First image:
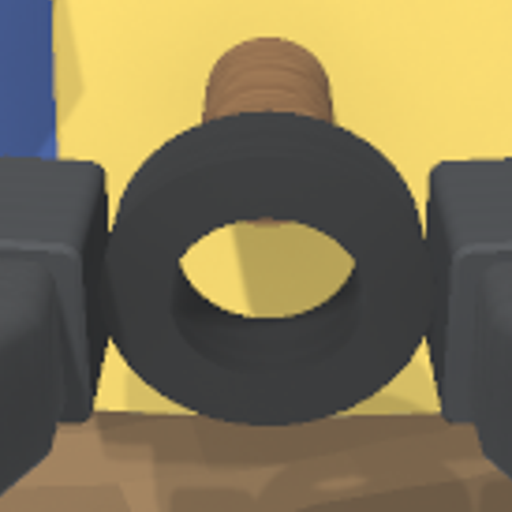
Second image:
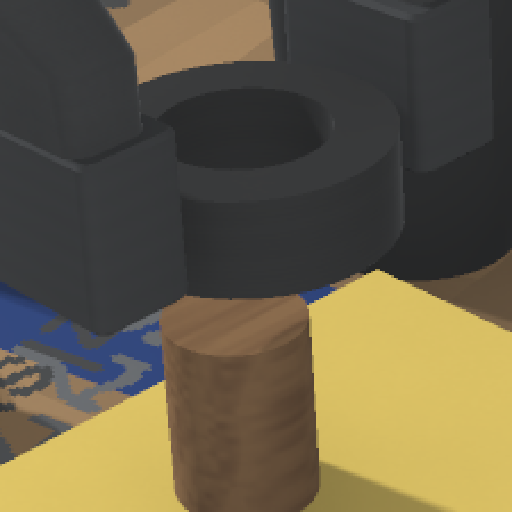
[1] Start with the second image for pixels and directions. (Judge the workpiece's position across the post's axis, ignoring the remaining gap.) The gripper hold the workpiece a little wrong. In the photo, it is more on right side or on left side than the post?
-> Right side

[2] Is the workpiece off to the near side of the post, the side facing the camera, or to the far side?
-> near

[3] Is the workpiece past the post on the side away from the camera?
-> No
